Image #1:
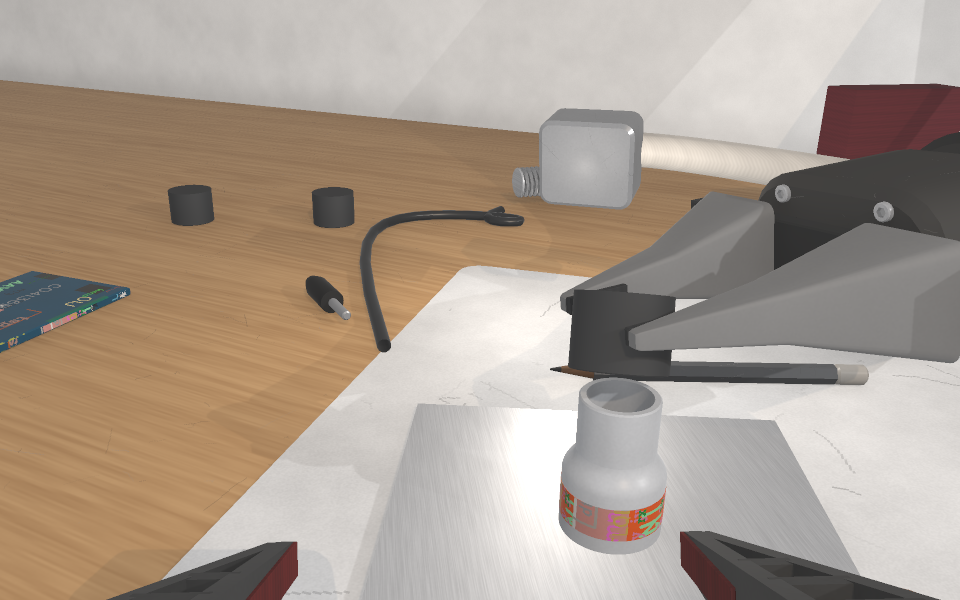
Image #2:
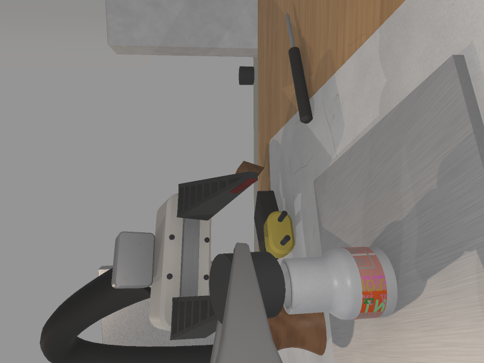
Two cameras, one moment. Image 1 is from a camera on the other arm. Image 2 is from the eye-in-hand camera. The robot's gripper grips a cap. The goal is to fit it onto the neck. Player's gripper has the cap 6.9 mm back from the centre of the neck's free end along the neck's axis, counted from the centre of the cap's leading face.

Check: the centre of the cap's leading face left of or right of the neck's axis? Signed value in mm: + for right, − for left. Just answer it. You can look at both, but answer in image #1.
-1.1
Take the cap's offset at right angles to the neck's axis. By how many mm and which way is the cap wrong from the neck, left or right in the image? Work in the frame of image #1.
1.1 mm left
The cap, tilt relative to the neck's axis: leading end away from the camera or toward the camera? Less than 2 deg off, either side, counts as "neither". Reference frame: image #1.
Toward
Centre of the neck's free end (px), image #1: [620, 395]
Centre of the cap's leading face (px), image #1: [618, 371]
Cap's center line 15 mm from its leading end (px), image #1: [623, 309]
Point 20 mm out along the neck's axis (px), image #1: [627, 320]
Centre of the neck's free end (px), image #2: [285, 285]
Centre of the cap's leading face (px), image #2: [267, 283]
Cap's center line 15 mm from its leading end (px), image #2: [232, 287]
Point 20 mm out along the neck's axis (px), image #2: [233, 288]
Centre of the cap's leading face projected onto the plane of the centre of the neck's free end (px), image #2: [284, 282]
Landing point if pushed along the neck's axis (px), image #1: [616, 396]
